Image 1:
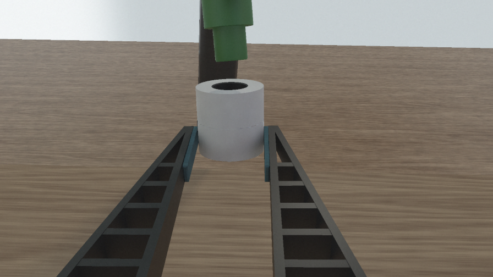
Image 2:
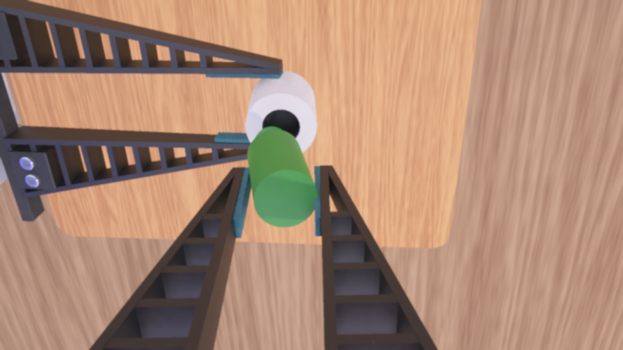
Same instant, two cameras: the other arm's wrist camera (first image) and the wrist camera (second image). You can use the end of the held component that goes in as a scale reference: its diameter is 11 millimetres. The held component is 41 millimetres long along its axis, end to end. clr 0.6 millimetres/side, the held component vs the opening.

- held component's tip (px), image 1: (231, 60)
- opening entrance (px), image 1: (229, 85)
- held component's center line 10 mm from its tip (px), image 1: (229, 30)
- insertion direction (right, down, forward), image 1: [0.01, 0.94, 0.34]
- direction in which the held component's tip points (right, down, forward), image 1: [0.08, 0.98, 0.20]
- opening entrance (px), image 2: (281, 127)
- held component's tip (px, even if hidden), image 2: (271, 142)
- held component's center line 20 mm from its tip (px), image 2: (277, 166)
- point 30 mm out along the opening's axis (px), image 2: (278, 168)
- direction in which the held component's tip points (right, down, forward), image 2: [-0.16, -0.41, 0.90]
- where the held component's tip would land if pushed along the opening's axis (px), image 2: (272, 130)
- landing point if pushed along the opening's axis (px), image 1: (232, 87)
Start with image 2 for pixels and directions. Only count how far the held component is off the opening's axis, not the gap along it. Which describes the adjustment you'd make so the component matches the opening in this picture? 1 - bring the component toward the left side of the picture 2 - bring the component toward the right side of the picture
2
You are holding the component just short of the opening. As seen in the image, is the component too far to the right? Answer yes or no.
No
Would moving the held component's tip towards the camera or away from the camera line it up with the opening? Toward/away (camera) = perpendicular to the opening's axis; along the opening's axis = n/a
towards
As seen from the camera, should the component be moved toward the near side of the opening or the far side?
near
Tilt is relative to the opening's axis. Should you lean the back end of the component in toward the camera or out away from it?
away
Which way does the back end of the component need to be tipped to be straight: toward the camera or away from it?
The back end needs to be tipped away from the camera.
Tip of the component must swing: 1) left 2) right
2
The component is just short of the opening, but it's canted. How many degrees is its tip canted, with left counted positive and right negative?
+7.5°
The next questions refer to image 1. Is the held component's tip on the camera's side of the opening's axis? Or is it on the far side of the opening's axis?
camera's side
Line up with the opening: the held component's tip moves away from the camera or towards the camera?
away
